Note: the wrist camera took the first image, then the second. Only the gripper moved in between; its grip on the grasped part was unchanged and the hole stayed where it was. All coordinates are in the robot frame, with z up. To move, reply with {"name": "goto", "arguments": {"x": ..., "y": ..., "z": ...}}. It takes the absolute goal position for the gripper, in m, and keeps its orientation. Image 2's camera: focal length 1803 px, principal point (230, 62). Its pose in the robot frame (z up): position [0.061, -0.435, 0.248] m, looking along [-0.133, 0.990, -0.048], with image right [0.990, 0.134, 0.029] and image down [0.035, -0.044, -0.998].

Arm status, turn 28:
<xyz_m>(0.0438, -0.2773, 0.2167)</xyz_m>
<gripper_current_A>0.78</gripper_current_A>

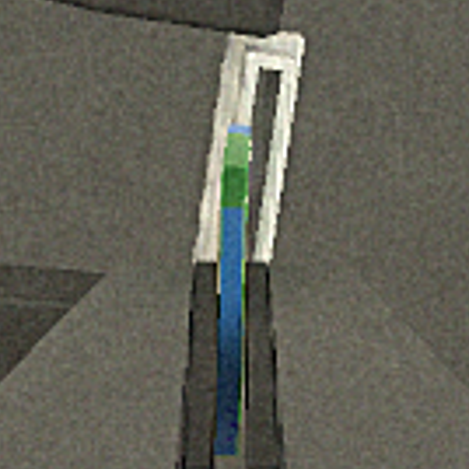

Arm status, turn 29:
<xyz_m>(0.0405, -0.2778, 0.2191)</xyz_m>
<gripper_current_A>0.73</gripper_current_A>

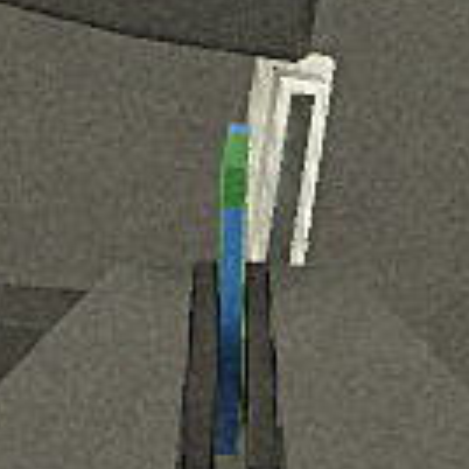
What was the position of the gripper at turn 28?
(0.0438, -0.2773, 0.2167)
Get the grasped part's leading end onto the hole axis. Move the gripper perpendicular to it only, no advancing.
{"name": "goto", "arguments": {"x": 0.0455, "y": -0.2770, "z": 0.2218}}
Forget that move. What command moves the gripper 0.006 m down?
{"name": "goto", "arguments": {"x": 0.0405, "y": -0.2778, "z": 0.2131}}
